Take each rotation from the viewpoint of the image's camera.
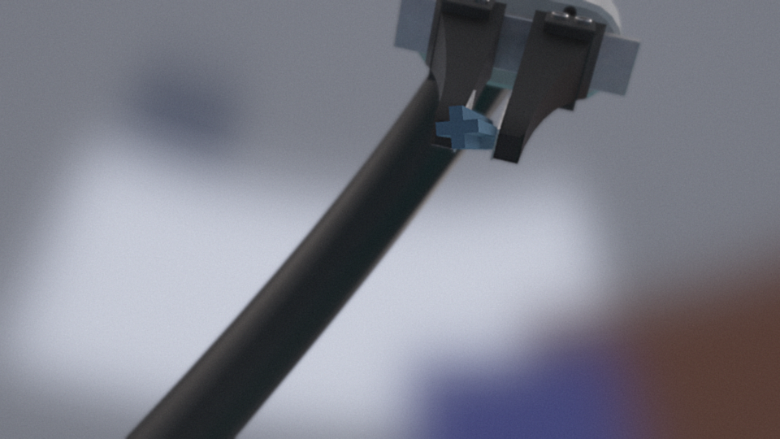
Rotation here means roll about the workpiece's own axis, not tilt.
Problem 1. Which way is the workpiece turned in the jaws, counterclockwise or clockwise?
counterclockwise
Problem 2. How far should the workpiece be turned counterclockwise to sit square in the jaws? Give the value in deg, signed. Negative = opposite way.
-17
